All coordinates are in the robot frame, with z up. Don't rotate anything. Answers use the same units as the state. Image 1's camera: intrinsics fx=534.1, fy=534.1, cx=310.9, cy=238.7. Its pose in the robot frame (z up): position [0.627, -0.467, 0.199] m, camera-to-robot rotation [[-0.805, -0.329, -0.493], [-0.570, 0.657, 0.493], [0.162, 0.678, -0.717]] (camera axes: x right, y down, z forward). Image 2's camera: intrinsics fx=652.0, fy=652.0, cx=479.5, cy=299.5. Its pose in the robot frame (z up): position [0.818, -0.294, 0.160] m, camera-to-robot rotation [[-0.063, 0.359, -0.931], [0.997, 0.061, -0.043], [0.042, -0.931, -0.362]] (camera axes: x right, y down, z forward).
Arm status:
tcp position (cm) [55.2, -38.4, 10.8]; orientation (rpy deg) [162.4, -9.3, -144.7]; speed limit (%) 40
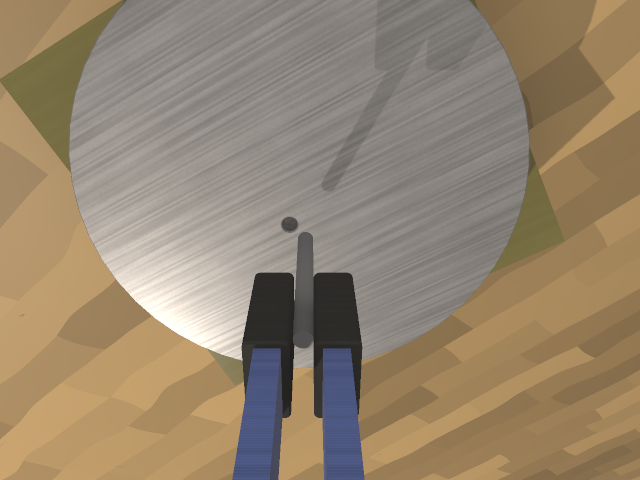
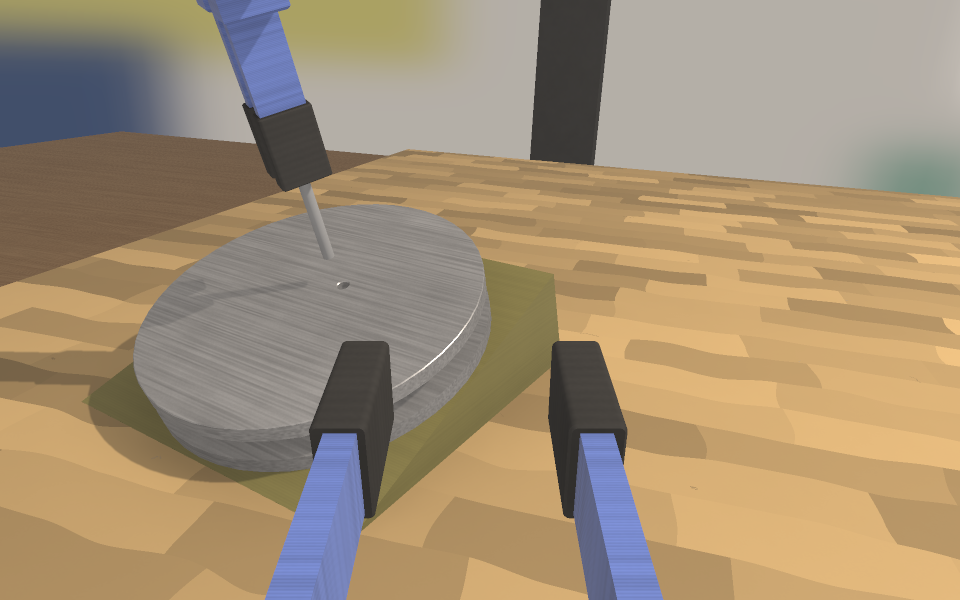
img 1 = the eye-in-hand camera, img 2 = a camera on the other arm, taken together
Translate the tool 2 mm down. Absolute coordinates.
[55.2, -38.4, 10.6]
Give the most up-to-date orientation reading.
[162.4, -9.3, -144.7]
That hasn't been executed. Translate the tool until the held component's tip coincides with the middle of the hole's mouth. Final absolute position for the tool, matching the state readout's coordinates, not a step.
[55.2, -37.8, 9.5]
